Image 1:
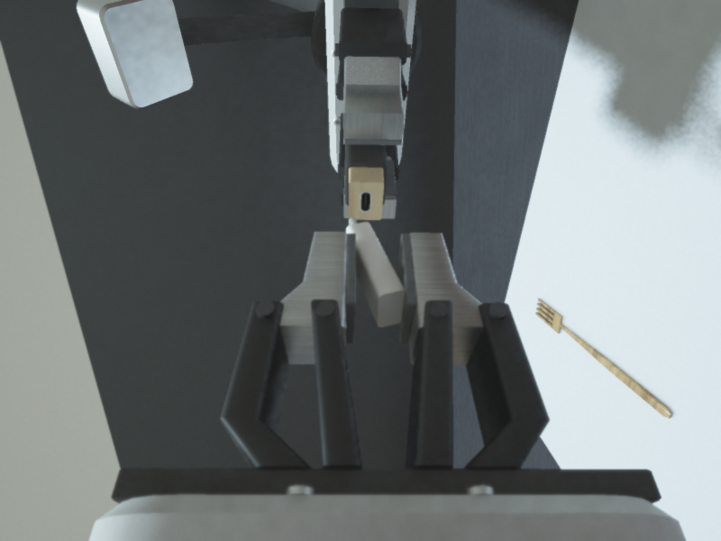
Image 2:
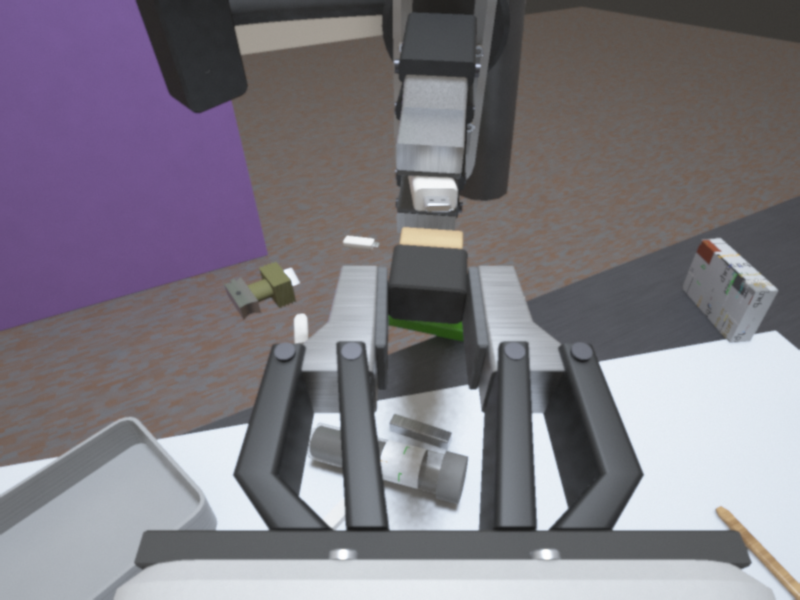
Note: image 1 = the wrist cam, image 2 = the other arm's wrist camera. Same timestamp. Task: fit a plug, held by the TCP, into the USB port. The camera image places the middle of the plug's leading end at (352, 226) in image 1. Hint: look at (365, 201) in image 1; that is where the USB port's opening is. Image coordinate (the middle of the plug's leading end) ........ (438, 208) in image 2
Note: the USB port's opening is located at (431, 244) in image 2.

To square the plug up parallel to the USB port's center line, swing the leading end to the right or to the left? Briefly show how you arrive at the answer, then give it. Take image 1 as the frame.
Leading end at (352, 226)
30 mm back along its center line: (380, 285)
If it were straight, that would be at (351, 298)
The difference has a component of 28.8 px to the right
At about 3.33 px/mm, that's 28.8 / 3.33 = 8.6 mm
Its back end leans asin(8.6 / 30) = 17° that way, so its leading end points to the left
Answer: right
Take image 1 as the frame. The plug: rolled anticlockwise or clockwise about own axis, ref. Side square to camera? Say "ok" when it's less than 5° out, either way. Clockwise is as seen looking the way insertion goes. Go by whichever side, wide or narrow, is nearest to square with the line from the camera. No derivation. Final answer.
clockwise
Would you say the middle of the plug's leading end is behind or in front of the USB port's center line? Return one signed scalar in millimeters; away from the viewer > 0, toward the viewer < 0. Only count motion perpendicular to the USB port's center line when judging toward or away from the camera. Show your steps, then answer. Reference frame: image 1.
Image 1: leading end at (352, 226), USB port at (365, 201)
Image 2: leading end at (438, 208), USB port at (431, 244)
Let g be the gap along the axis, d the offset away from image 1's camera, and s the offset to the right in image 1
s ≈ -4.8 mm
In image 1 it looks 8.4 mm out along the axis: 0.68 g + 0.73 d + 0.02 s = 8.4
In image 2 it looks 1.1 mm across the axis (right is positive): 1.0 d = 1.1
Solving: g = 11.3 mm, d = 1.1 mm
Answer: 1.1
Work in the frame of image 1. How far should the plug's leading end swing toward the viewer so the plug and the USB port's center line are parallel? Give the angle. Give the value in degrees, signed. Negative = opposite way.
9
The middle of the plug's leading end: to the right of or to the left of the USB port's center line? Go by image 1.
left
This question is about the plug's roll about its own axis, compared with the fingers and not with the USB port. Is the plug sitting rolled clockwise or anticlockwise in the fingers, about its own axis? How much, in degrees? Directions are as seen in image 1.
anticlockwise, 1°
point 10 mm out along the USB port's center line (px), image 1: (366, 221)
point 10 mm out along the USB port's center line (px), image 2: (433, 222)
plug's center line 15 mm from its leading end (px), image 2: (433, 189)
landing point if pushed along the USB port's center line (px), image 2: (436, 233)
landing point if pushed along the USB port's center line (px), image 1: (352, 204)
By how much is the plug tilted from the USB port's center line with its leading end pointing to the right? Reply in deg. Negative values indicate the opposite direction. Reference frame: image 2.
8
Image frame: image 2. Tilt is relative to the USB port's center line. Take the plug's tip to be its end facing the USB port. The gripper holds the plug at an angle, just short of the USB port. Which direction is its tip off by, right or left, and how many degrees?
Right, 8 degrees
